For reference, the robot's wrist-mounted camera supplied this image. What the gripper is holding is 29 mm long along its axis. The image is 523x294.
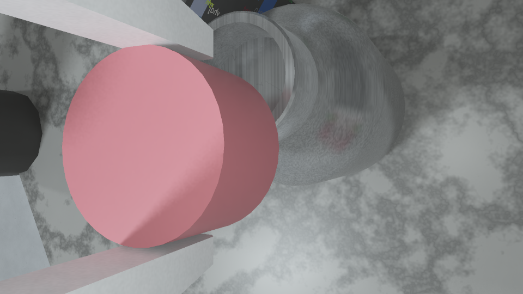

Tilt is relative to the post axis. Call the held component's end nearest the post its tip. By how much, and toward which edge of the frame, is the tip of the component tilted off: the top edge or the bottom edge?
1.7° toward the bottom edge

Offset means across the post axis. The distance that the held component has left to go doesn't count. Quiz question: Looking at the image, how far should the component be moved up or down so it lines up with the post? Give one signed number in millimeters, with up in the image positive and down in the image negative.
+21 mm

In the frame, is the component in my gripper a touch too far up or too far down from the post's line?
down
